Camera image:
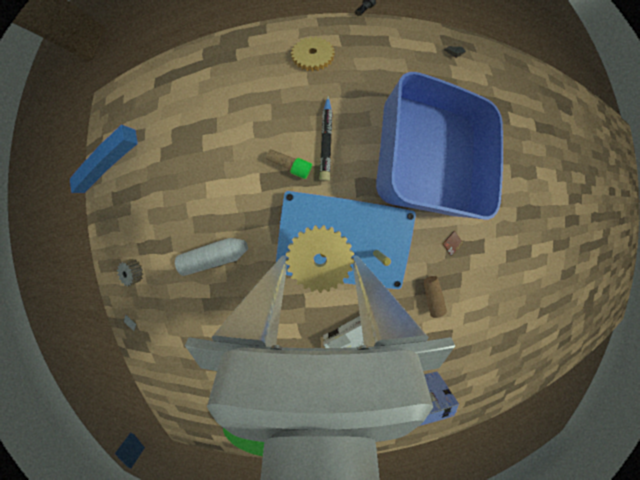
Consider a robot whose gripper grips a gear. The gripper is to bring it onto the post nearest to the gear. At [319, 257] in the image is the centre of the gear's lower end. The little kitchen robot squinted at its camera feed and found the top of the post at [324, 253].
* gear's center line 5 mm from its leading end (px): [319, 259]
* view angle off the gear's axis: 12°
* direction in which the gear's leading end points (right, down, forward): [0.00, -0.14, 0.99]
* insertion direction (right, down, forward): [0.00, -0.14, 0.99]
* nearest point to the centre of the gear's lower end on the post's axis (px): [324, 256]
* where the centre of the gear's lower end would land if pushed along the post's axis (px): [320, 254]
